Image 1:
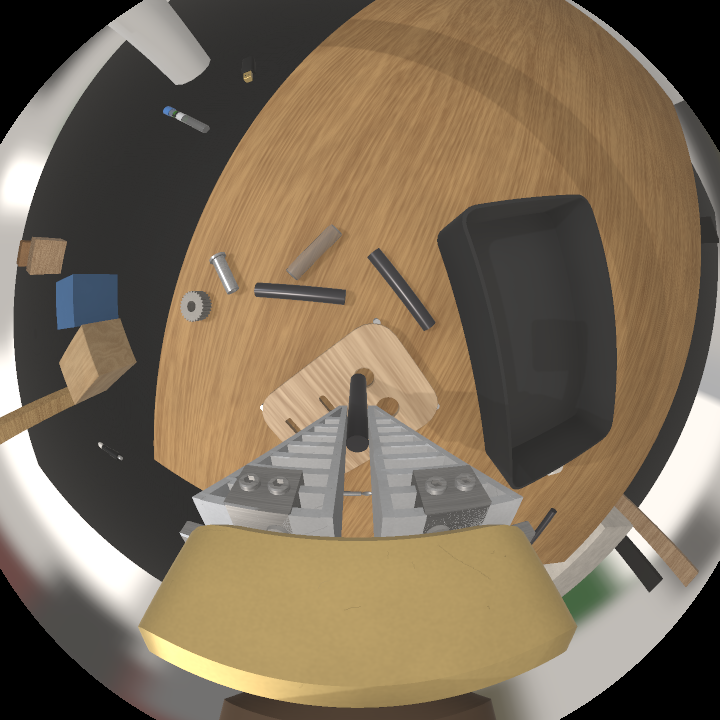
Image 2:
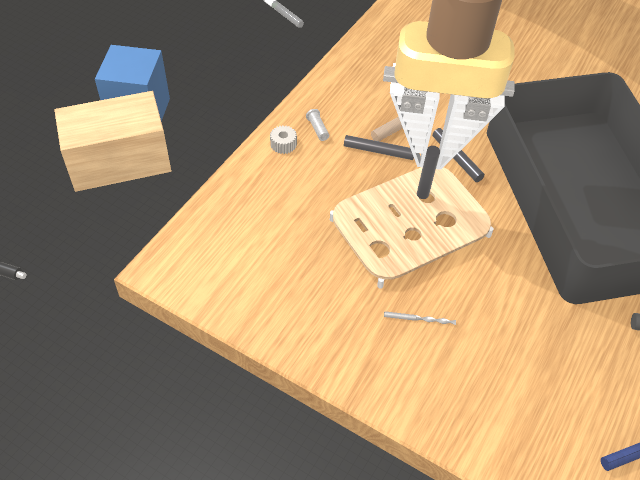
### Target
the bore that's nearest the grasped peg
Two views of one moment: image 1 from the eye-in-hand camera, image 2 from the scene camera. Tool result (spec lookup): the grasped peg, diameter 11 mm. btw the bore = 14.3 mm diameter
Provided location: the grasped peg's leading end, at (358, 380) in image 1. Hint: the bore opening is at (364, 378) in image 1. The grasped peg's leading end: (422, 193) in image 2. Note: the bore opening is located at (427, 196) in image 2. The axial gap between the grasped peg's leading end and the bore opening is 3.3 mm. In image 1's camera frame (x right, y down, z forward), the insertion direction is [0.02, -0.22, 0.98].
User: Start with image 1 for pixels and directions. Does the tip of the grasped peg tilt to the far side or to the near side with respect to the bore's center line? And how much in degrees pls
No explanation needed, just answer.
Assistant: 10° to the near side
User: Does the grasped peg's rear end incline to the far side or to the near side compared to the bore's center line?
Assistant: far side
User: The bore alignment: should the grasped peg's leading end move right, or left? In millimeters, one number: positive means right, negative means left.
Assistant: 4.2
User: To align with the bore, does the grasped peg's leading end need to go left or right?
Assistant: right
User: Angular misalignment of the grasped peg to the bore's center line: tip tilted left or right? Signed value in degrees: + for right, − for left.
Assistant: -1
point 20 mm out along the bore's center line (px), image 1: (364, 387)
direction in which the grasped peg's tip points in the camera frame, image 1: [0.01, -0.38, 0.93]
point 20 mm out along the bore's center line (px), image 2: (430, 181)
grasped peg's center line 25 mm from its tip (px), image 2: (426, 178)
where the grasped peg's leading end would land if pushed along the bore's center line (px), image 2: (422, 196)
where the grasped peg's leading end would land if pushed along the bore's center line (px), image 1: (358, 378)
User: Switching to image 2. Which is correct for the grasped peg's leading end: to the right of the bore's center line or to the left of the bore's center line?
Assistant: left
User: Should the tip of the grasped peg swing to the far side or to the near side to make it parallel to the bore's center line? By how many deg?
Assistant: 10° to the near side
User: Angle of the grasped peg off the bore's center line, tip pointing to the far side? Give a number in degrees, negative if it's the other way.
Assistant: 10
